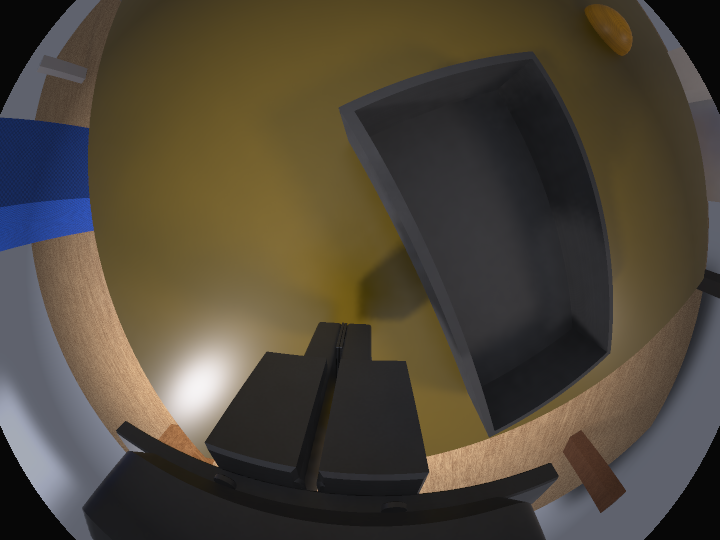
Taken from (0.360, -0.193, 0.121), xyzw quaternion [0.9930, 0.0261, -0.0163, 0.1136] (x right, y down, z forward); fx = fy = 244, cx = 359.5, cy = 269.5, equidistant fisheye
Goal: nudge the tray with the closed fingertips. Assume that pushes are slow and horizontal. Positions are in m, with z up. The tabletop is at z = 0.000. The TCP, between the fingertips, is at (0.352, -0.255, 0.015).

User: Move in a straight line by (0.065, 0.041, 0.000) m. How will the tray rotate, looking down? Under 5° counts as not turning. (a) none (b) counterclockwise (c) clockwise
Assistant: a

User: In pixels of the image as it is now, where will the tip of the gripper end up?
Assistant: (483, 269)

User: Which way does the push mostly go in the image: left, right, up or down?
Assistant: right

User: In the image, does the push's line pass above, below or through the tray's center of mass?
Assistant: Through it

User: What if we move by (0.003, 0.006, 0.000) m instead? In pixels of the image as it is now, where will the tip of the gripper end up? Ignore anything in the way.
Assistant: (351, 331)

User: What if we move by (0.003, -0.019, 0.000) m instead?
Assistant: (349, 372)
